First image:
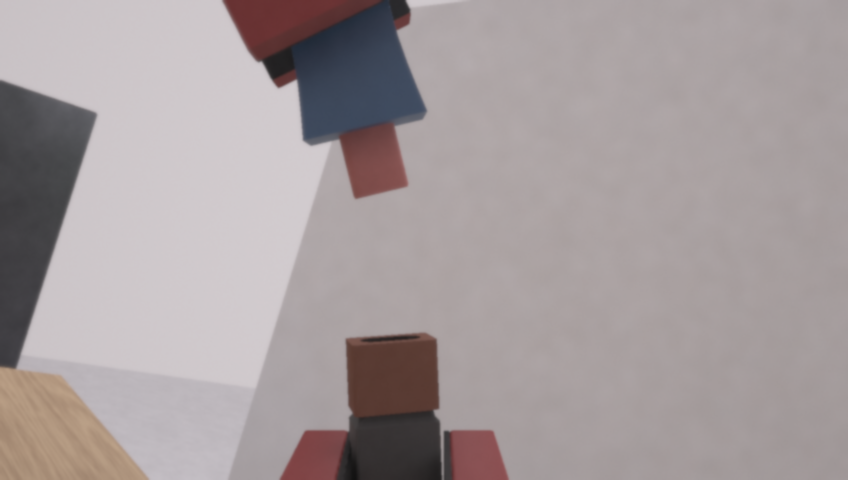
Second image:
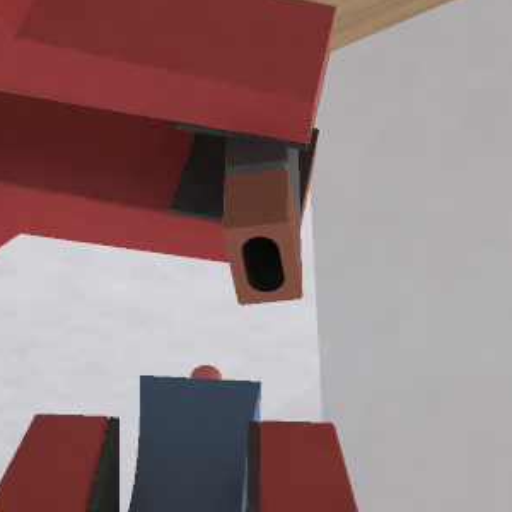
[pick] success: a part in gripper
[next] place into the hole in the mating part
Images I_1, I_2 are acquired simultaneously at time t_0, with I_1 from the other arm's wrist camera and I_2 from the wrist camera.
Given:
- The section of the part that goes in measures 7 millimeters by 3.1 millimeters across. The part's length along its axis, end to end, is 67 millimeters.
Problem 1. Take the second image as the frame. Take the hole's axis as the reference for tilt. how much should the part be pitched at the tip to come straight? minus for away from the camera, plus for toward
+12°

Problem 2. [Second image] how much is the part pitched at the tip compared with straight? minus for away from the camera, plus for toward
-12°

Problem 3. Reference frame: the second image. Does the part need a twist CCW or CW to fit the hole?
It needs a 10° twist CCW.

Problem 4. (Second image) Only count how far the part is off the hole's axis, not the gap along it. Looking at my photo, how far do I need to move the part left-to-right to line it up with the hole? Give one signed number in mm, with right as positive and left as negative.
+5.4 mm

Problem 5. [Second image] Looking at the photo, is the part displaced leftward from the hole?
Yes

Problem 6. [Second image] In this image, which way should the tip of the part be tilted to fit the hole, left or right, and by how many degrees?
Left, 2 degrees

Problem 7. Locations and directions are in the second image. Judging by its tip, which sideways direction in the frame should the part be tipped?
Left
